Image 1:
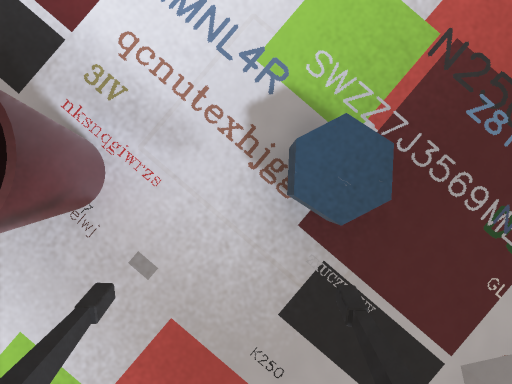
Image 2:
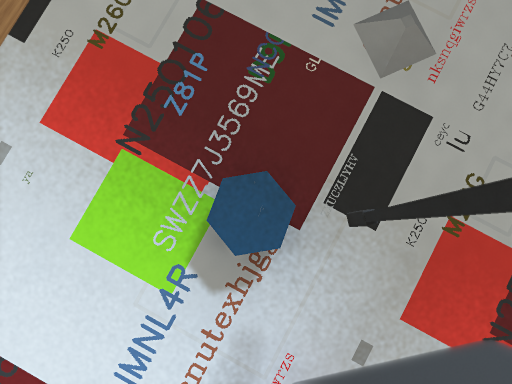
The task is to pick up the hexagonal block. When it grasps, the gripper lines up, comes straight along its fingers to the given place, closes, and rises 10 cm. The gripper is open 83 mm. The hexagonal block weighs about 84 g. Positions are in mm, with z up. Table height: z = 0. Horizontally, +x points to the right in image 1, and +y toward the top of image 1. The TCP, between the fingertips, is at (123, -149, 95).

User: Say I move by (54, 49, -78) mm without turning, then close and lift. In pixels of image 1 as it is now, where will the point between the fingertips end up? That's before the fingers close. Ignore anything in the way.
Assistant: (324, 174)

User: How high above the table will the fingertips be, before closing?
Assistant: 17 mm

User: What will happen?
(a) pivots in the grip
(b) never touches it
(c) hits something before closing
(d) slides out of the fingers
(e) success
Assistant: e
